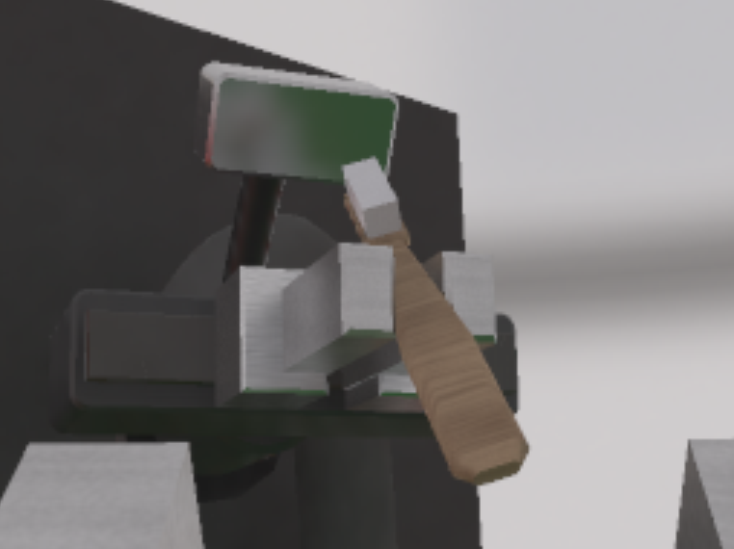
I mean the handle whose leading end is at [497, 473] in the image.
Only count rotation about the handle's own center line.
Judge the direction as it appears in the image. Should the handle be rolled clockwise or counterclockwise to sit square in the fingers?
clockwise
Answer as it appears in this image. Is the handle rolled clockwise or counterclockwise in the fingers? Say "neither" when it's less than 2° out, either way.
counterclockwise
